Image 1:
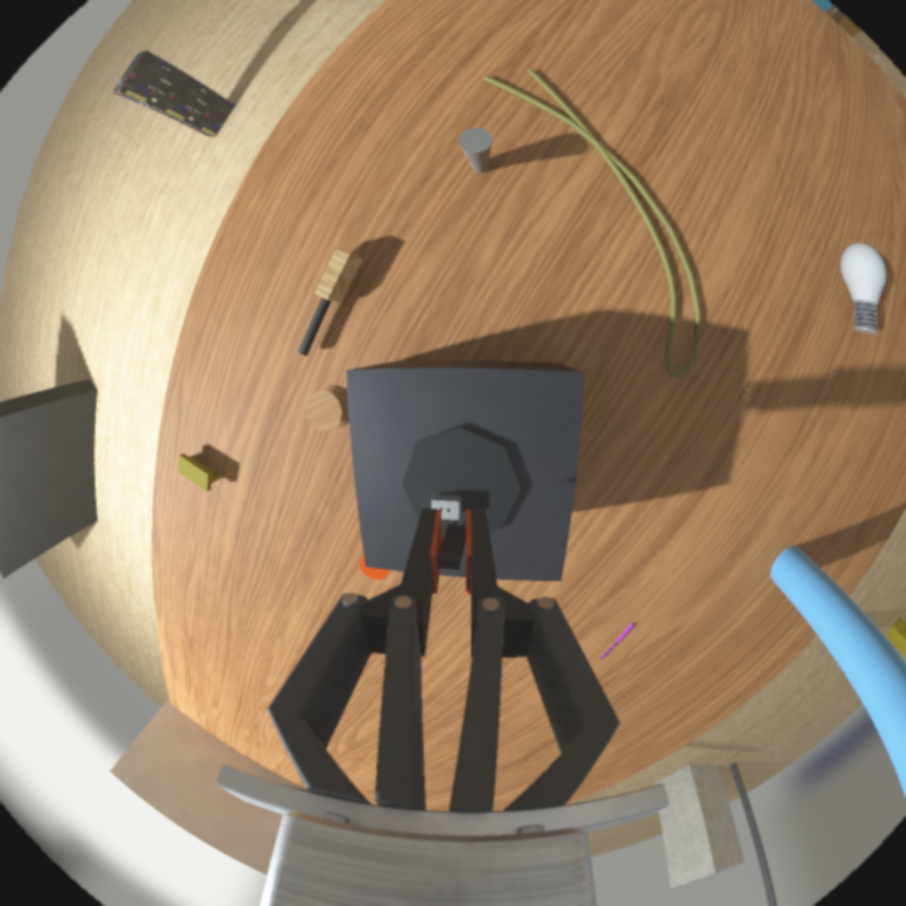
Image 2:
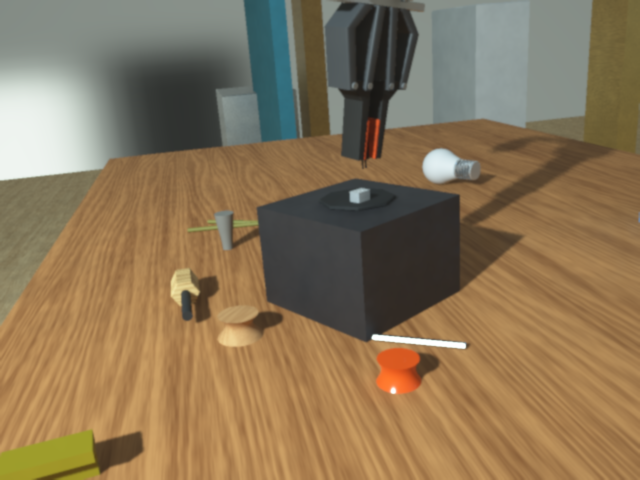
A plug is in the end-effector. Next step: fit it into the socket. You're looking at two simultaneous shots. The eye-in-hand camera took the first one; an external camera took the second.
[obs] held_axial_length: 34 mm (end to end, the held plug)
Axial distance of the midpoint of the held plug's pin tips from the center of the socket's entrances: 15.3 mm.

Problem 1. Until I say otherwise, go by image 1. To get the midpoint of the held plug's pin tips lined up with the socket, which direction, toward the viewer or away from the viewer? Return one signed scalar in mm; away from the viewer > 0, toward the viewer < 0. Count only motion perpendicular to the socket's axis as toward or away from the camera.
4.6

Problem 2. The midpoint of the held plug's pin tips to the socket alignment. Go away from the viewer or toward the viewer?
Away

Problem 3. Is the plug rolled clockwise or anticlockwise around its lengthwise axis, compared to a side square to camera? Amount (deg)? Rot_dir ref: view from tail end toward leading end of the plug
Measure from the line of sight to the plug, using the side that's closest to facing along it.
Hard to tell from this view: somewhere between 3 degrees anticlockwise and 36 degrees anticlockwise. A closer look or another angle would help.

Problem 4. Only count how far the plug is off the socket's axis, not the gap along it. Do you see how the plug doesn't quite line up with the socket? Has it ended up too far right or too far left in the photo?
It's ended up too far right.

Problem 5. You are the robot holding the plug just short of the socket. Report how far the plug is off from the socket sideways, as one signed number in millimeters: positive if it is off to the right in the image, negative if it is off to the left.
+7.8 mm

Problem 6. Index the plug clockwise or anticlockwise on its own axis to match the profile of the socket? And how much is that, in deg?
Hard to tell from this view: probably between 21 degrees clockwise and 12 degrees anticlockwise. A closer look or another angle would help.
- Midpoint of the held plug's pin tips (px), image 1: x=459, y=522
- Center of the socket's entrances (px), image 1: x=445, y=510
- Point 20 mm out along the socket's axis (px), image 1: x=437, y=530
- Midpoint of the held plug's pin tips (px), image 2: x=364, y=168
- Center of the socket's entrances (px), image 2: x=359, y=190
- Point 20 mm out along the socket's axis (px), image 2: x=358, y=164
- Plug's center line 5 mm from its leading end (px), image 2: x=364, y=161
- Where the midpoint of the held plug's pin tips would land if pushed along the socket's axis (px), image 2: x=365, y=187
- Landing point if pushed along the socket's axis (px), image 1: x=463, y=507

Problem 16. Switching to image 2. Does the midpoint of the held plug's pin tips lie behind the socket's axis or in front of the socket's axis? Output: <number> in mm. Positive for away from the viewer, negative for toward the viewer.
7.8

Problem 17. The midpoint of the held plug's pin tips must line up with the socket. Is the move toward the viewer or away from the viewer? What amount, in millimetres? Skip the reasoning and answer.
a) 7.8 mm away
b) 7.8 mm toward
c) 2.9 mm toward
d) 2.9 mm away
b
